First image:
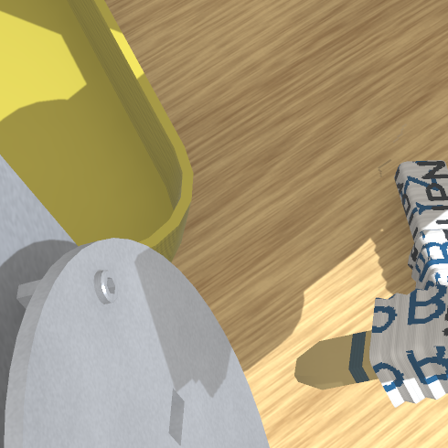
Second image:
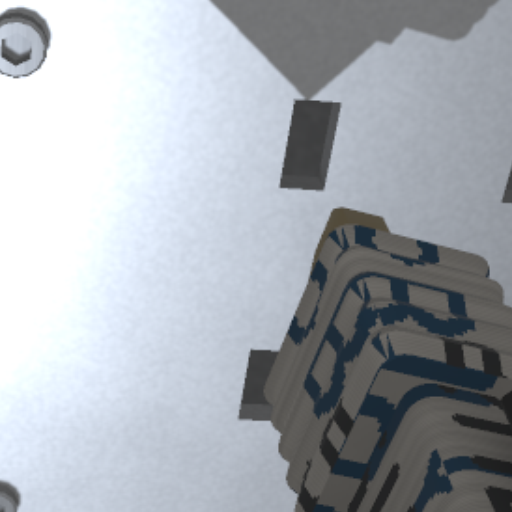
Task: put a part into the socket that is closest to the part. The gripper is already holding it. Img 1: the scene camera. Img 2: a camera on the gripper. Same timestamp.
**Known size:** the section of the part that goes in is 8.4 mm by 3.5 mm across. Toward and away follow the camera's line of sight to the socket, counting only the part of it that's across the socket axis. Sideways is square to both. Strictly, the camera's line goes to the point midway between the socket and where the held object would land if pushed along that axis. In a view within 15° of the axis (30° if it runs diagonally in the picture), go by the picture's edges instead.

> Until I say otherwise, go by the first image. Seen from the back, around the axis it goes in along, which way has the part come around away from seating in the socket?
Clockwise

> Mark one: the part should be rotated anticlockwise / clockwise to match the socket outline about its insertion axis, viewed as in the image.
anticlockwise

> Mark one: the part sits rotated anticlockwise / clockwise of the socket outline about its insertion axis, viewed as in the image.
clockwise

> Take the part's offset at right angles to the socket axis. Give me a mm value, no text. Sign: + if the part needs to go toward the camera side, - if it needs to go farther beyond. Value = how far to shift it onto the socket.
-0.6

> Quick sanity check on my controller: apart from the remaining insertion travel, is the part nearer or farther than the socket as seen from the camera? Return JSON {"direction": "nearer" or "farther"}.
{"direction": "nearer"}

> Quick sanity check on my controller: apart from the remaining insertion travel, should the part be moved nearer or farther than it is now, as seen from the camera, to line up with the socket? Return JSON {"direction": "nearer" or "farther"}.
{"direction": "farther"}

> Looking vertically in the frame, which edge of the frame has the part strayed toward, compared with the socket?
The top edge

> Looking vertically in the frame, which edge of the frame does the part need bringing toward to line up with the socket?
The bottom edge
